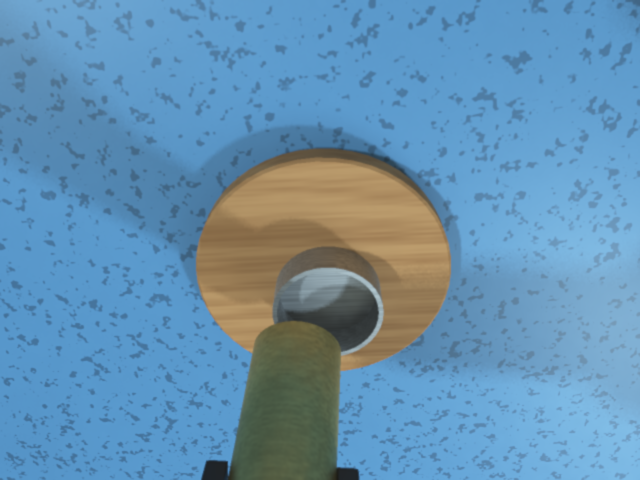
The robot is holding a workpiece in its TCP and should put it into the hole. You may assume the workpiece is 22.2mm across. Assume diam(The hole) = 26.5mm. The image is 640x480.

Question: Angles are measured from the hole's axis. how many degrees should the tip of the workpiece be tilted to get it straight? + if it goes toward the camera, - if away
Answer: -8°

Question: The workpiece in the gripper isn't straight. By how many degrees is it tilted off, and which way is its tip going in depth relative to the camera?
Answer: 8°, tip toward the camera

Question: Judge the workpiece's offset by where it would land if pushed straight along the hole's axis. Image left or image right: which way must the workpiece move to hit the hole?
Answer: Image right

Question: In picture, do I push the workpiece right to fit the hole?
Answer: Yes

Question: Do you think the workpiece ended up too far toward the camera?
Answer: No

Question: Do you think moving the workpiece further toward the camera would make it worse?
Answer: No

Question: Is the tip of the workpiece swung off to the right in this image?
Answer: Yes.

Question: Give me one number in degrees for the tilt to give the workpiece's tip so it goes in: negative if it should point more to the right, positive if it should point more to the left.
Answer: +2°
